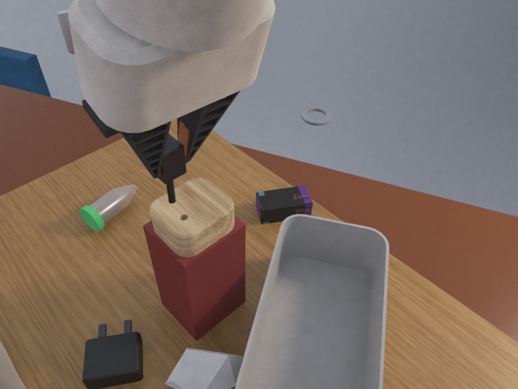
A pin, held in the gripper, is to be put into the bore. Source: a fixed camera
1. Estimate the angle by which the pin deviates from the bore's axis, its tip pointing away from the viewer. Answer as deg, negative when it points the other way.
1

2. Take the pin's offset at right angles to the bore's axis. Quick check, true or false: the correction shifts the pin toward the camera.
False

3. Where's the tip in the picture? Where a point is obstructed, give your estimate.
(172, 201)

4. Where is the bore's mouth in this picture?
(183, 217)

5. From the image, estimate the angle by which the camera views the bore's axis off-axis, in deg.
43 degrees

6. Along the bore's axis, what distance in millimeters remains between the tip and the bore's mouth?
22 mm

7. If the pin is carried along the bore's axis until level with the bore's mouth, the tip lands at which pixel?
(175, 223)

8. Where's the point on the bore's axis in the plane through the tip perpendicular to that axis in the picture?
(180, 195)
